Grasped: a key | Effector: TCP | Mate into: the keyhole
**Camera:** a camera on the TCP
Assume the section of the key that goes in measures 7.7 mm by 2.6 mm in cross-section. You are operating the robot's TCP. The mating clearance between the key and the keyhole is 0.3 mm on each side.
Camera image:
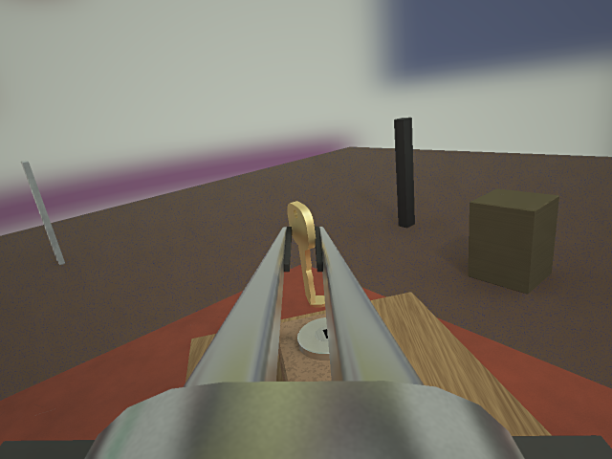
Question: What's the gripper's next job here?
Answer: Tilt the key's upper end 4° away from the camera, pivoting on its tip. Turn it 14° clockwise, as seen from its upper end. Move the key 0.6 cm right and 0.4 cm away from the camera. Then slide it straight in.
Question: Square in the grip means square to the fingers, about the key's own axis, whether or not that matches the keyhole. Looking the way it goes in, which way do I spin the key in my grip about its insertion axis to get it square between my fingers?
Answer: Clockwise
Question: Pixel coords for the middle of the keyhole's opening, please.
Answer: (327, 333)
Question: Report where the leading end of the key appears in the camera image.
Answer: (312, 302)
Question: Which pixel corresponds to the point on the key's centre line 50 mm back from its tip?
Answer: (298, 209)
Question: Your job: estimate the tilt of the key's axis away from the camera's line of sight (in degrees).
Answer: 56°
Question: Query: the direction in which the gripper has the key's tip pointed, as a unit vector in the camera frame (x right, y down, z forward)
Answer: [0.13, 0.91, 0.40]
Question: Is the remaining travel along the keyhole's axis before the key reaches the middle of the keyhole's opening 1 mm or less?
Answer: no
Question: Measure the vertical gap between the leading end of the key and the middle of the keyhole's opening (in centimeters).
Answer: 2.2 cm
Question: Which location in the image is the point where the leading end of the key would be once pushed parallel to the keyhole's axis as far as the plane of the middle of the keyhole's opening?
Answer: (316, 339)
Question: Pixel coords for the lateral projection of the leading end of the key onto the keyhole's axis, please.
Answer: (323, 297)
